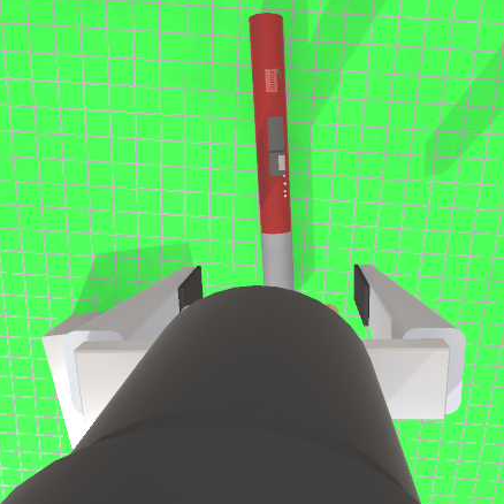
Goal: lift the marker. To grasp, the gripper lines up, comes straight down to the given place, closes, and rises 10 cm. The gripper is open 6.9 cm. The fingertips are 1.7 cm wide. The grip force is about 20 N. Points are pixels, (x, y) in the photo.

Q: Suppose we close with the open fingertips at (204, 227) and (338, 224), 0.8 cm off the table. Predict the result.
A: It's held firmly, and lifts cleanly.
